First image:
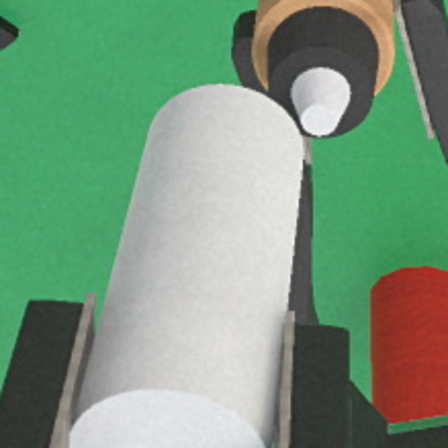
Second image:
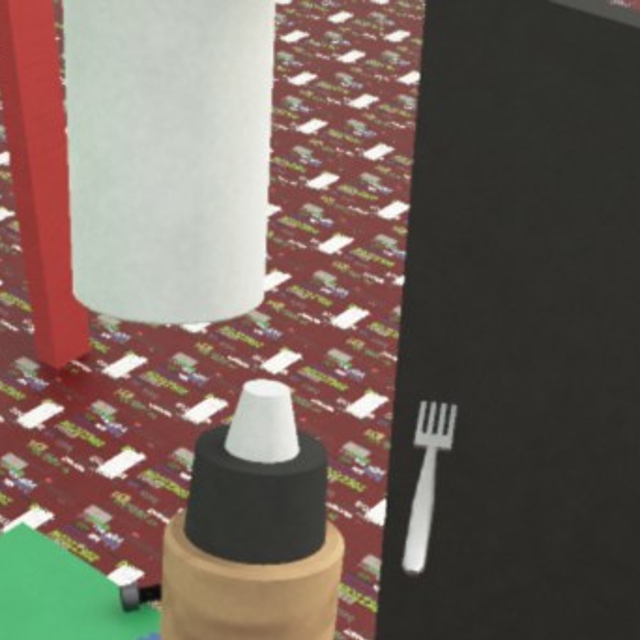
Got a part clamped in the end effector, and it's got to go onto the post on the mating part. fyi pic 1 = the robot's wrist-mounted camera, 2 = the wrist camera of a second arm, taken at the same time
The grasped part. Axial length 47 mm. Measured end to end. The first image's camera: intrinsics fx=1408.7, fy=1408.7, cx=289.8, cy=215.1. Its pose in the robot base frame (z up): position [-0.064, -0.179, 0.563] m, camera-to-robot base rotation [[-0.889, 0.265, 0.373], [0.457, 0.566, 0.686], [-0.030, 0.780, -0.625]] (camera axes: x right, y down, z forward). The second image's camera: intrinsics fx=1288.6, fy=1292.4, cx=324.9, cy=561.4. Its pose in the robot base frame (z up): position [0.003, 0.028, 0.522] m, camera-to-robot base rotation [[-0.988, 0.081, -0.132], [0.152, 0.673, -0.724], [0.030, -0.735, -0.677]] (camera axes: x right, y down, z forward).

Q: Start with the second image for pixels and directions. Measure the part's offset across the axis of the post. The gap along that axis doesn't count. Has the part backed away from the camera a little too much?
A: Yes

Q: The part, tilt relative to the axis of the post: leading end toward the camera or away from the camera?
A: away

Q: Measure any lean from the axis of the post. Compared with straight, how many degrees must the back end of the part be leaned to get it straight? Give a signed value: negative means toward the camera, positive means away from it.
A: +1.8°

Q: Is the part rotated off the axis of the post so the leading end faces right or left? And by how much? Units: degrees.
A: right, 2.2 degrees

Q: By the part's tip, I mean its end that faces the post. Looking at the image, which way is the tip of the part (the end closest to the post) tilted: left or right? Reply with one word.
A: right
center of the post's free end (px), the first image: (319, 120)
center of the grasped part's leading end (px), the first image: (225, 149)
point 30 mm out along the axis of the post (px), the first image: (310, 280)
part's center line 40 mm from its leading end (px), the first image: (178, 406)
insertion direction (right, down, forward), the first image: [0.05, -0.58, 0.81]
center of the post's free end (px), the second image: (266, 388)
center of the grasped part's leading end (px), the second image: (169, 294)
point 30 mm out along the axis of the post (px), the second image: (293, 46)
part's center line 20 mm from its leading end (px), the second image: (169, 67)
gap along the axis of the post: 7.1 mm
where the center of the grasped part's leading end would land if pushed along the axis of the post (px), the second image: (166, 367)
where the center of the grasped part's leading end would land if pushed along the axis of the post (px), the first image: (230, 115)

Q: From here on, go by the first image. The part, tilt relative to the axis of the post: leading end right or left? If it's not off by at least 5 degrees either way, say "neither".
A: neither
